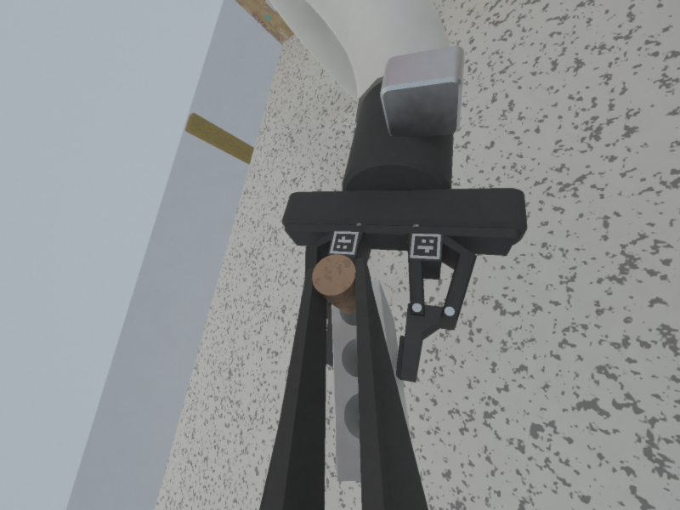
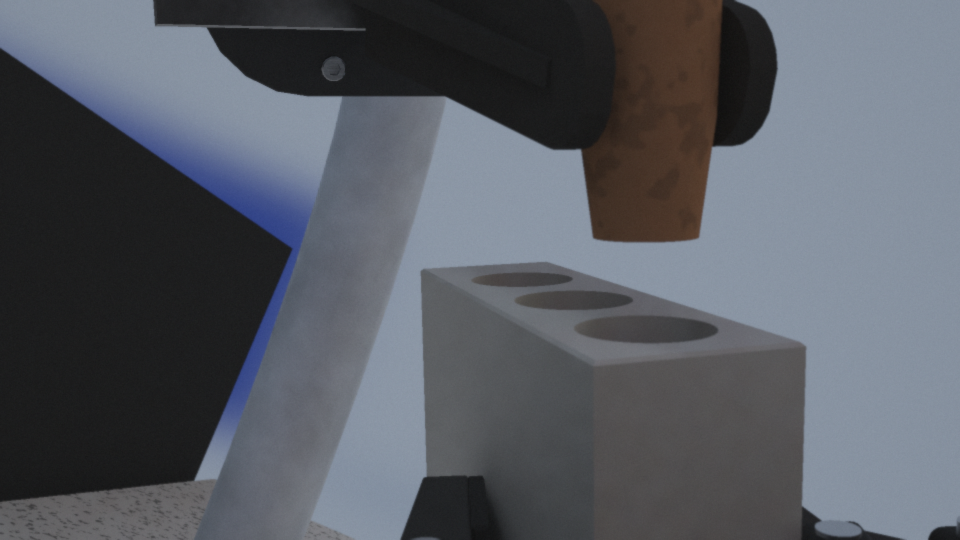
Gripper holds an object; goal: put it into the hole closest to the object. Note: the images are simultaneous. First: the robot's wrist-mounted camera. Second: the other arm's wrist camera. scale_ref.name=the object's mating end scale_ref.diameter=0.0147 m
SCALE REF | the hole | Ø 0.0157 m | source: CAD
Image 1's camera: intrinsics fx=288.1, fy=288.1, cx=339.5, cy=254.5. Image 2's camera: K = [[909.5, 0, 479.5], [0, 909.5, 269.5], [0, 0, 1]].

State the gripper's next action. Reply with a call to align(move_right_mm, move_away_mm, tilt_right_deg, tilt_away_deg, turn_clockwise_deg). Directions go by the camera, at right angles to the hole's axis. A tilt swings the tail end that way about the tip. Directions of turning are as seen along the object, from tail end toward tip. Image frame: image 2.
align(0.0, 0.0, 0, 0, 0)
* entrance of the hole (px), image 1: (356, 308)
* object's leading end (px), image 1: (351, 300)
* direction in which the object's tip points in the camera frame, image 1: [0.27, 0.48, 0.83]
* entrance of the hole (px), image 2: (645, 328)
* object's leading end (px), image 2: (645, 237)
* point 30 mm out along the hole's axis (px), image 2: (646, 50)
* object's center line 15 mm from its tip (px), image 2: (645, 97)
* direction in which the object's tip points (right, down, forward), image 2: [0.02, 0.99, 0.13]
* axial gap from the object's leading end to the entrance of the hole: 10.1 mm
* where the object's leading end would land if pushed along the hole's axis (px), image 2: (645, 328)
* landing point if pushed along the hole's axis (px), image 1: (356, 308)
